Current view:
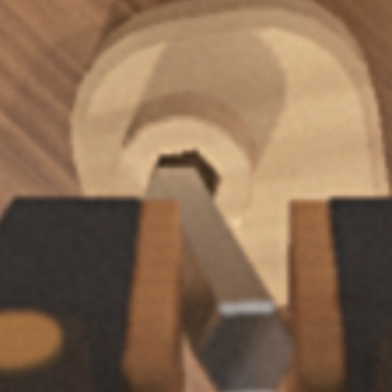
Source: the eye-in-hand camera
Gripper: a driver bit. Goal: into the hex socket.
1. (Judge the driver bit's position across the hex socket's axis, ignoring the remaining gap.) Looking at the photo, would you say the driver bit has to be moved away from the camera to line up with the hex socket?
Yes
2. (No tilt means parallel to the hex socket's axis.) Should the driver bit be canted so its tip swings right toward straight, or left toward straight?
Right
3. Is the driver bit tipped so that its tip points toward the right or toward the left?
Its tip points toward the left.
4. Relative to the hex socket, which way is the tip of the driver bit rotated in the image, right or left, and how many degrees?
Left, 7 degrees
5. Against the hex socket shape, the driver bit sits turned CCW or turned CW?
CW
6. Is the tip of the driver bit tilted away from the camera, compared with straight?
Yes
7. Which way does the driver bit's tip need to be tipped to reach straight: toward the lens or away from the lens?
Toward the lens, by 12°.
